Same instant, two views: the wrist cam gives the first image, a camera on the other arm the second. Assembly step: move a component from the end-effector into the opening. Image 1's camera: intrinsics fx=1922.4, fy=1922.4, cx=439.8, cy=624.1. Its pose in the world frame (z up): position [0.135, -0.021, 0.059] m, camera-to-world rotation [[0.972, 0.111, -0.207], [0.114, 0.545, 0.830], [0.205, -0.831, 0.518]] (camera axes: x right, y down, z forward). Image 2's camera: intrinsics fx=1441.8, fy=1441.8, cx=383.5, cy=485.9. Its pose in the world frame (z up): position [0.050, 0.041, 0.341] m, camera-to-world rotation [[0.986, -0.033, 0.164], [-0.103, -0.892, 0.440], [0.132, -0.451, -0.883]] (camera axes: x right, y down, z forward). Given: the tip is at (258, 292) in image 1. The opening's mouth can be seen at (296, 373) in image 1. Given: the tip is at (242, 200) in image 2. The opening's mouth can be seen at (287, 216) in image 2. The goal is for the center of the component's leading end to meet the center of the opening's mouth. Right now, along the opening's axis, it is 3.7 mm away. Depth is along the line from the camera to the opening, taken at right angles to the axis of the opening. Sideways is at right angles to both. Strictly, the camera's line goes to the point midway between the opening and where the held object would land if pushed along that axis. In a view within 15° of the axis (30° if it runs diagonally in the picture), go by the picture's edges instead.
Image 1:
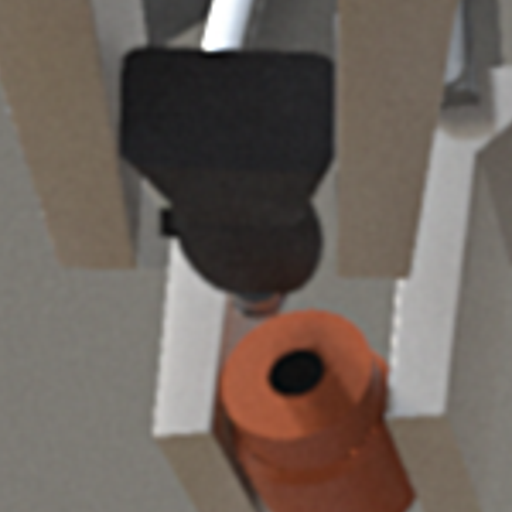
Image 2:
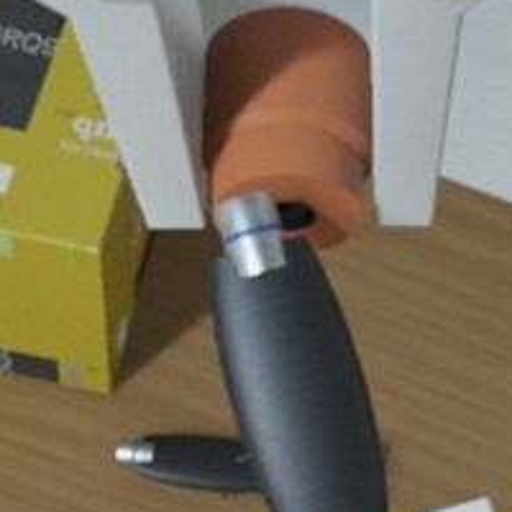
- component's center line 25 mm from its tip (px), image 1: (248, 234)
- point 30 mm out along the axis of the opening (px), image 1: (218, 208)
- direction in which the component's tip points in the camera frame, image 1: [-0.05, 0.07, 1.00]
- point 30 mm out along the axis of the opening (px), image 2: (284, 442)
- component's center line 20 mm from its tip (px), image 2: (291, 367)
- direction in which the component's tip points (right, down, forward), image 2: [-0.28, -0.96, -0.05]
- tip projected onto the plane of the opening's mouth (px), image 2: (243, 173)
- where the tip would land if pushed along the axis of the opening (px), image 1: (267, 310)
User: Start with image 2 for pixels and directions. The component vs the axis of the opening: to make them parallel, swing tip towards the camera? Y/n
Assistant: no
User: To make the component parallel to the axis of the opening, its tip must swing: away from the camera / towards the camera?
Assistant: away
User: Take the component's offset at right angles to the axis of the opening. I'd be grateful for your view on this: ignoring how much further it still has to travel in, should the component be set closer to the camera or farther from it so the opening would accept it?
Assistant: farther
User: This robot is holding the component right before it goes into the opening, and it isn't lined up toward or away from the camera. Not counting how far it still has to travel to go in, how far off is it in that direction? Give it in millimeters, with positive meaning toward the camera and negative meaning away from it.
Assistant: +9 mm
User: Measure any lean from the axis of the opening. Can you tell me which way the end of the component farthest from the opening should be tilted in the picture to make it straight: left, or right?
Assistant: Left
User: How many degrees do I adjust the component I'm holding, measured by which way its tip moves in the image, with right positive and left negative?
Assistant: 17°
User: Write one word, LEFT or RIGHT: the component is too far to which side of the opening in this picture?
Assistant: LEFT
